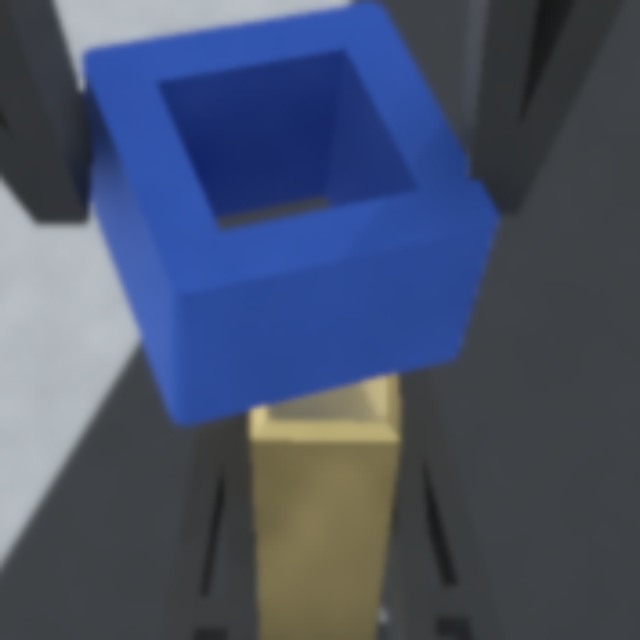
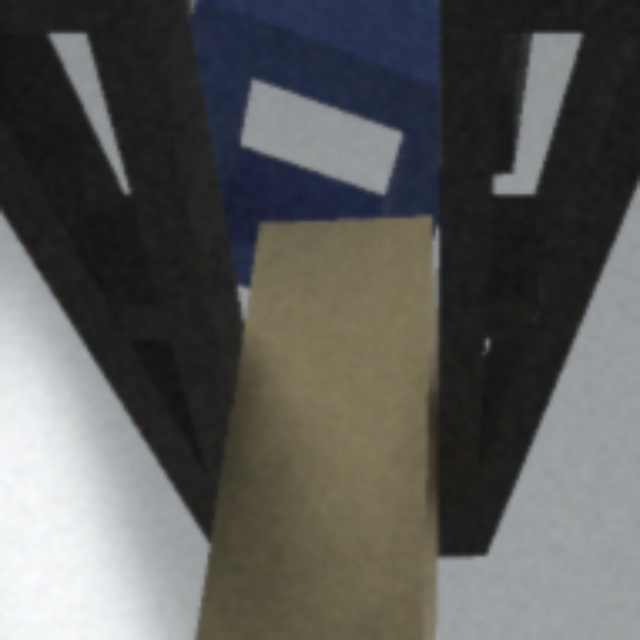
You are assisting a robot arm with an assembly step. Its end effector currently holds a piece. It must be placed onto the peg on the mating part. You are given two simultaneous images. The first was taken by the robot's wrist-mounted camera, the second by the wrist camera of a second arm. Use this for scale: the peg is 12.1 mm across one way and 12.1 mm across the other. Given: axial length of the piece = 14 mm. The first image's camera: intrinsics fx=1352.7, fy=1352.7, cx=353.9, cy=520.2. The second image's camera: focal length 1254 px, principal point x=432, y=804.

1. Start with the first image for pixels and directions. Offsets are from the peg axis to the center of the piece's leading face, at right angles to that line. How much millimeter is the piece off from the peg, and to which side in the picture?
4.3 mm to the left
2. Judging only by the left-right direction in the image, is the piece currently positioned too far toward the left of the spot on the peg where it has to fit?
Yes
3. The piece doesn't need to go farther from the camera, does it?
Yes, it does.
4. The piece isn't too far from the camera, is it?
No, it isn't.
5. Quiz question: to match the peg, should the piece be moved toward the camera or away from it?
Away from it
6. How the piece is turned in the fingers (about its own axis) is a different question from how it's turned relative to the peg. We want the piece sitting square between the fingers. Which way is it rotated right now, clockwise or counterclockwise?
Right now it's rotated counterclockwise, by 20°.
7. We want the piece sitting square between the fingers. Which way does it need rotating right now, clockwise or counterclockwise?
It needs rotating clockwise, by 20°.
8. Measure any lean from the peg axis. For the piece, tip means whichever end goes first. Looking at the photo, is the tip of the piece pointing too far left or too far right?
It's pointing too far left.
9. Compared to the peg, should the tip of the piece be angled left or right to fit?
Right.
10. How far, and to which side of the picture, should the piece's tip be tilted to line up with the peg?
4° to the right
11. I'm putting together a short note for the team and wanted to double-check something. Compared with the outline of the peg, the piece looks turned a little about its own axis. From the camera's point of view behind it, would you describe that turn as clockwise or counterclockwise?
Counterclockwise
